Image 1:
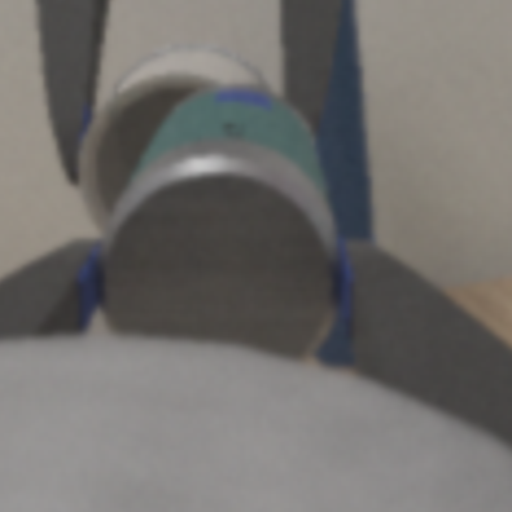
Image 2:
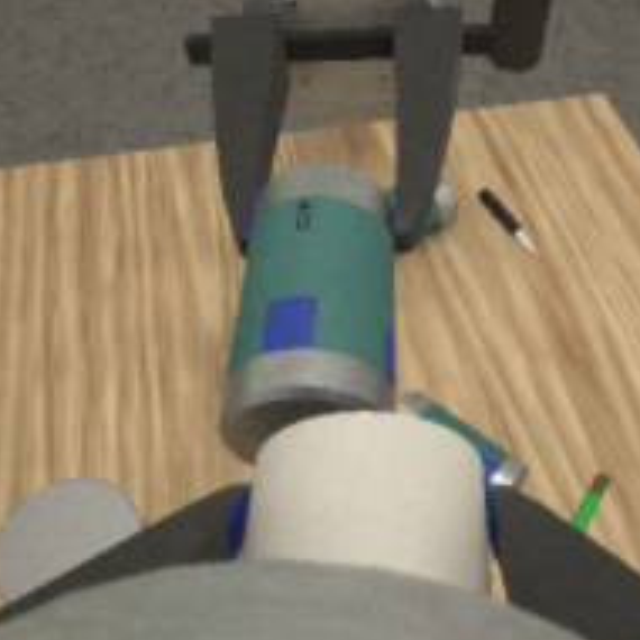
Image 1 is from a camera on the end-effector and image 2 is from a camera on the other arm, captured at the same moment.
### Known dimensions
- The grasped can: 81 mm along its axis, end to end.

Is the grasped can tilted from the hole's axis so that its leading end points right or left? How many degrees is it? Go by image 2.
Right, 1 degree
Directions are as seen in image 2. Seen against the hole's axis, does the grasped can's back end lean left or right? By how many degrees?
Left, 1 degree
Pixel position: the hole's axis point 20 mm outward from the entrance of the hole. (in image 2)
x=372, y=405
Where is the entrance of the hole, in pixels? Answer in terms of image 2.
x=369, y=474
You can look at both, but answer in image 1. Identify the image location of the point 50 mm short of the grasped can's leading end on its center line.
x=226, y=225
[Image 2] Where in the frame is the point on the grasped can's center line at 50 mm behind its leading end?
x=319, y=289
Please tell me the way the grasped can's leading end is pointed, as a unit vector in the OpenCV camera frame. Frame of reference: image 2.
[0.01, 0.79, -0.61]
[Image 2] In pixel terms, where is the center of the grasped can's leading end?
x=307, y=442
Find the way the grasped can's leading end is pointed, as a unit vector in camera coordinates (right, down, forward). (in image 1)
[0.01, -0.16, 0.99]
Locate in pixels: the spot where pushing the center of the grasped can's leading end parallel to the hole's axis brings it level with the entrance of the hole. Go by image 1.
x=236, y=157
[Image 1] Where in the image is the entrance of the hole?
x=179, y=174
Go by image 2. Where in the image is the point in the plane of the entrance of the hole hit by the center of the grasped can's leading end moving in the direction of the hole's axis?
x=304, y=465
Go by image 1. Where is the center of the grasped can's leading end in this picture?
x=235, y=163
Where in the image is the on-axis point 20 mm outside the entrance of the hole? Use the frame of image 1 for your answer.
x=171, y=197
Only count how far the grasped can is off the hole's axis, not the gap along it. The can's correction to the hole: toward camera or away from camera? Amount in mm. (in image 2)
Away from camera, 3 mm.
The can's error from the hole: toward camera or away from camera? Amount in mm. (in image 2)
Toward camera, 3 mm.
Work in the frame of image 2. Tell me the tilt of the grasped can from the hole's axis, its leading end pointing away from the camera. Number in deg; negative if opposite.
1
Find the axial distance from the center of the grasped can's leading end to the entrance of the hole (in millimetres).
6 mm
